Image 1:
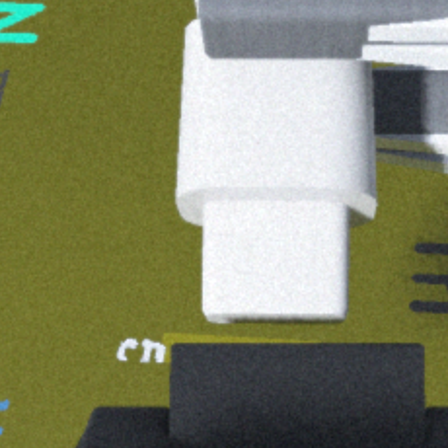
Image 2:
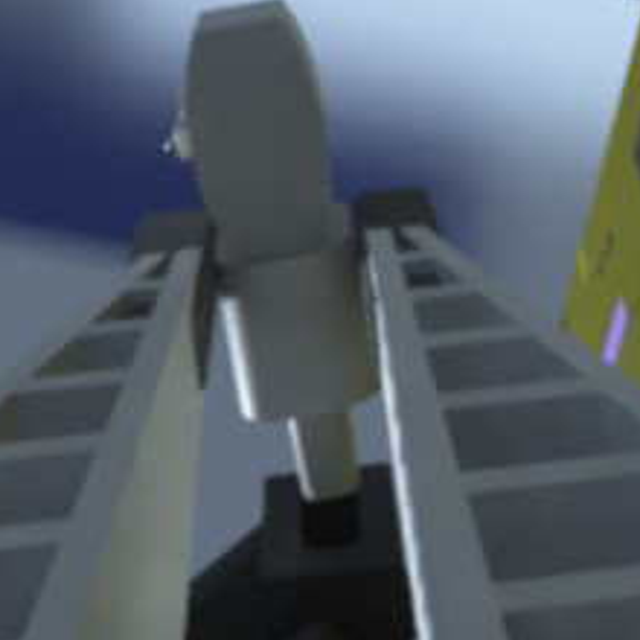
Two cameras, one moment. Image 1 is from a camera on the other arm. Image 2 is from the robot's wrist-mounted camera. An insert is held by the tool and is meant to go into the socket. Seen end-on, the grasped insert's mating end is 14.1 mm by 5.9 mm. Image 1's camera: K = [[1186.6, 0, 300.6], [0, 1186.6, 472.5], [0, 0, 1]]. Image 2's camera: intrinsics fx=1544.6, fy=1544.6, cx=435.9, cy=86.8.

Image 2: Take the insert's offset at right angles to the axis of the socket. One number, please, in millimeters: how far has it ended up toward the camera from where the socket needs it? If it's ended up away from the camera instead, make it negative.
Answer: -2 mm

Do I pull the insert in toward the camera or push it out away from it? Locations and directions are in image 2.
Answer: Pull it in toward the camera, 2 mm.

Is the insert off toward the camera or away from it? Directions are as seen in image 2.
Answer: away

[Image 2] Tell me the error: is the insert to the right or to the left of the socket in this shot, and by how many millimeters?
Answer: To the right, 1 millimeter

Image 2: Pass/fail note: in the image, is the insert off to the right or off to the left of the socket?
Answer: Off to the right

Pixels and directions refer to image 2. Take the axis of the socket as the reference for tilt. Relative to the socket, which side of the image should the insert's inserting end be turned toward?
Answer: Left

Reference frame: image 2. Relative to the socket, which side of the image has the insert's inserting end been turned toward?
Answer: Right

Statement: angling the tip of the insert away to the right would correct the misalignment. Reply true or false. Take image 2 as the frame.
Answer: false
